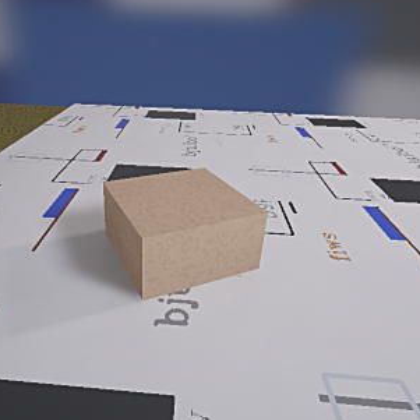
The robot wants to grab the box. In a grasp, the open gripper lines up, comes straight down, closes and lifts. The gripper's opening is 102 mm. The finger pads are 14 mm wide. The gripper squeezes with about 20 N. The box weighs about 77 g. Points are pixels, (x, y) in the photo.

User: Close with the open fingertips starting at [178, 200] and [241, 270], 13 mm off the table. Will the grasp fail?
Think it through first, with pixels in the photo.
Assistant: Way in: clear.
The fingers overlap it by 30 mm from their tips.
Width at the pads: 82 mm
Once gripped, the pads press on it head-on.
Weight: about 77 g
Center of mass: [178, 223], 21 mm horizontally from the middle of where it's gripped
The pads can hold that.
Answer: No.
